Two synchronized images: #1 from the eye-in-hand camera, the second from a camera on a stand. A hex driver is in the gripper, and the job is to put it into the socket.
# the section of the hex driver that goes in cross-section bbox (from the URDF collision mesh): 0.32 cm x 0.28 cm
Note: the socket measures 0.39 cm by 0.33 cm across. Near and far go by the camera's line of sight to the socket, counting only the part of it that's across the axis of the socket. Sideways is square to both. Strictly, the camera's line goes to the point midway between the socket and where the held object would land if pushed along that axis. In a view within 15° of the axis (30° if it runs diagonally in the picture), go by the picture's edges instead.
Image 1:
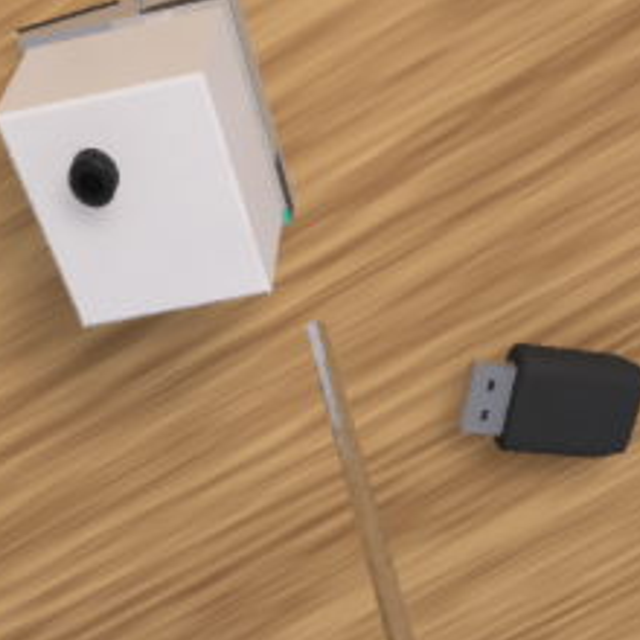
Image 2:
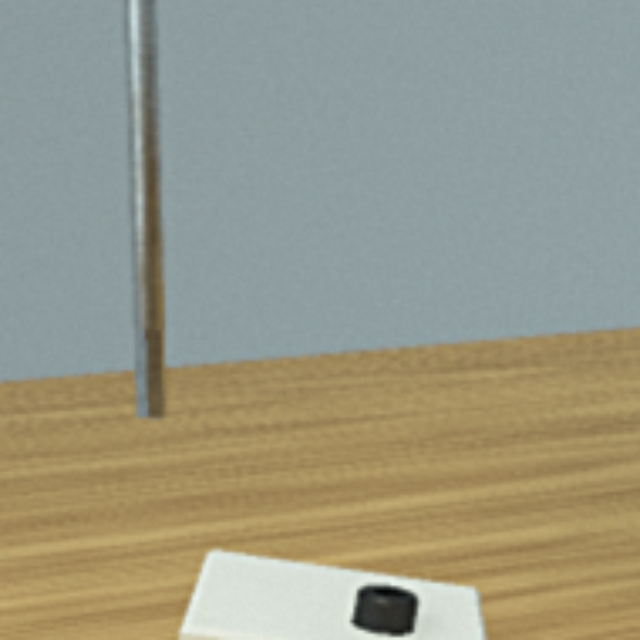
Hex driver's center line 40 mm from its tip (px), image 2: [142, 55]
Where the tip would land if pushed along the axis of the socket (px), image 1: [319, 295]
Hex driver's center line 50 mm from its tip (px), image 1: [375, 546]

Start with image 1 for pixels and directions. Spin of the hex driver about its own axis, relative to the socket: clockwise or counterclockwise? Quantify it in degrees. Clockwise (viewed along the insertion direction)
Hard to tell from this view: somewhere between 32.0° clockwise and 2.0° clockwise. I'd look again from closer, or from another side.

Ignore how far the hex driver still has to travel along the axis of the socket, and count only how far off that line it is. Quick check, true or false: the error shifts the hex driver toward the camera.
False

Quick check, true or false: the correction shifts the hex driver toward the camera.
True

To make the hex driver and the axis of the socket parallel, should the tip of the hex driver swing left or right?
Right

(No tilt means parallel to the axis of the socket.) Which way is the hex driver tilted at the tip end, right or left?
Left
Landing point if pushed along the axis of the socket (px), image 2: [137, 505]
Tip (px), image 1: [316, 329]
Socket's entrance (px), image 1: [91, 184]
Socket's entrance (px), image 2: [389, 592]
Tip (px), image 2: [152, 417]
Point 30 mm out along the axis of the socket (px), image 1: [52, 285]

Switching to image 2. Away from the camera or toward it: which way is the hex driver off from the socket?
away
